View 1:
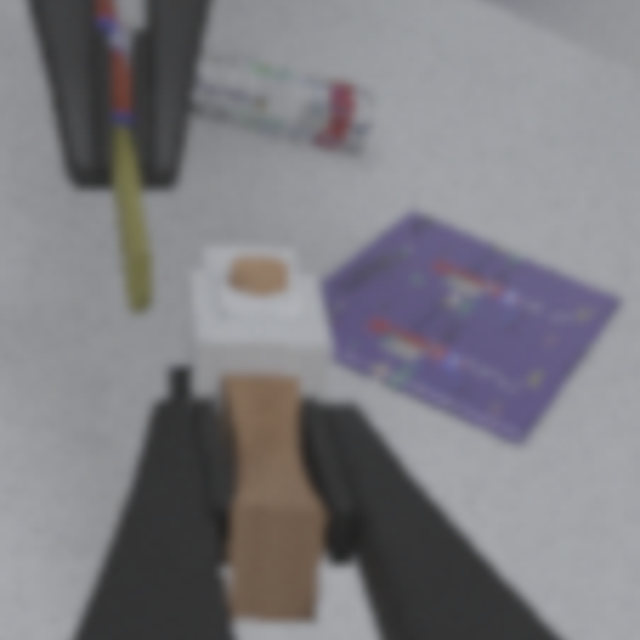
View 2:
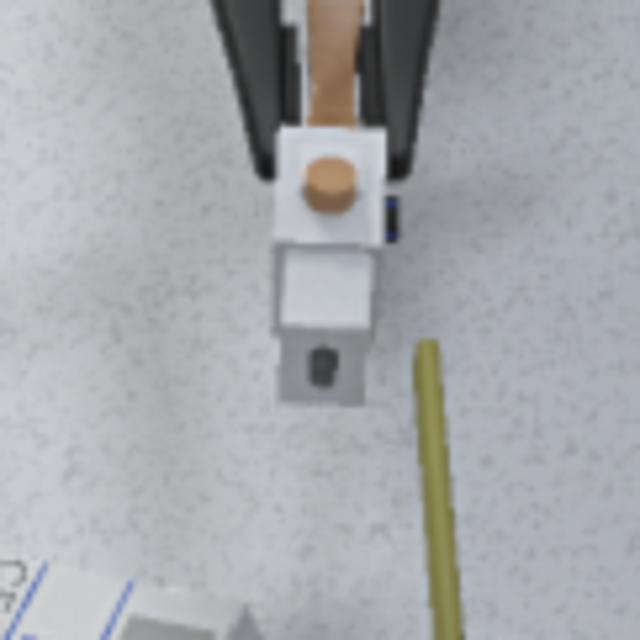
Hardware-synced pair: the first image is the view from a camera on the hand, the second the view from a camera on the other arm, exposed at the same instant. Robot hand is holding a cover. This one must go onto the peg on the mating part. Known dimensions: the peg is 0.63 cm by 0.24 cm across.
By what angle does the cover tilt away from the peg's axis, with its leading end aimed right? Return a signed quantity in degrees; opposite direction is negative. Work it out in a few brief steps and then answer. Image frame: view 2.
Leading end at x=323, y=368
50 mm back along its center line: x=334, y=38
If it were straight, that would be at x=310, y=32
The difference has a component of 23.0 px right
At about 8.51 px/mm, that's 23.0 / 8.51 = 2.7 mm
Its back end leans asin(2.7 / 50) = 3° that way, so its leading end points left
Answer: -3

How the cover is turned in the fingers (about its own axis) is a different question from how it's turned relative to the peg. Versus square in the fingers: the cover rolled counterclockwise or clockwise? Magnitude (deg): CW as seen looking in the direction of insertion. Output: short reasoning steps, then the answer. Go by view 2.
Across its leading end, its midline runs from x=278, y=366 to x=367, y=370
Square in the fingers, that would run from x=278, y=366 to x=367, y=369
So it's rolled about 0°
Answer: 0°

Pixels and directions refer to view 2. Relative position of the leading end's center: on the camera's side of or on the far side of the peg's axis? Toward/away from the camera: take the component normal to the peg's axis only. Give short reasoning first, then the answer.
View 2: leading end at x=323, y=368, peg at x=425, y=358
View 1: leading end at x=244, y=308, peg at x=140, y=283
Let g be the gap along the axis, d the offset away from view 2's camera, and s the offset to the right in view 2
s ≈ -10.4 mm
In view 2 it looks -0.2 mm out along the axis: 0.79 g - 0.62 d - 0.02 s = -0.2
In view 1 it looks 3.9 mm out along the axis: 0.35 g + 0.9 d - 0.25 s = 3.9
Solving: g = 0.5 mm, d = 1.3 mm
Answer: far side

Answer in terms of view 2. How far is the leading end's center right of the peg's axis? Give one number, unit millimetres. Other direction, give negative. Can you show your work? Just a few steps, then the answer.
Leading end at x=323, y=368, peg at x=425, y=358
Gap along the axis ≈ 0.5 mm
Pushed straight on, it lands at x=323, y=371
Its miss has a component of 102.9 px left
Scale that way ≈ 9.89 px/mm
Offset = 102.9 / 9.89 = 10.4 mm
Answer: -10.4

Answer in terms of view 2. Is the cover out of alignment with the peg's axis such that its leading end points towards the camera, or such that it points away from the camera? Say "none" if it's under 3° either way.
none

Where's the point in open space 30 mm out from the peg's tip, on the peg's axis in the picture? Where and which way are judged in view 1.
x=158, y=406

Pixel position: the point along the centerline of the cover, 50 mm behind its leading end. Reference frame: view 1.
x=274, y=556

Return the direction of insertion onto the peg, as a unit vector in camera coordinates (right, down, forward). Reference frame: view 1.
[-0.04, -0.29, 0.96]

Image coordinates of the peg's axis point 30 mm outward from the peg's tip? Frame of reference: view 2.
x=408, y=144

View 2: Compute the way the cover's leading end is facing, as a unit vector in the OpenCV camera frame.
[-0.03, 0.80, -0.60]

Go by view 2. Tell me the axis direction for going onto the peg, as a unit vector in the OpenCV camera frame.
[0.02, 0.81, -0.59]

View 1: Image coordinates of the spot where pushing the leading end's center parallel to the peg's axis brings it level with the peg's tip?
x=244, y=306

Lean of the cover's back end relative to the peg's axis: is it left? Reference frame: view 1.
yes
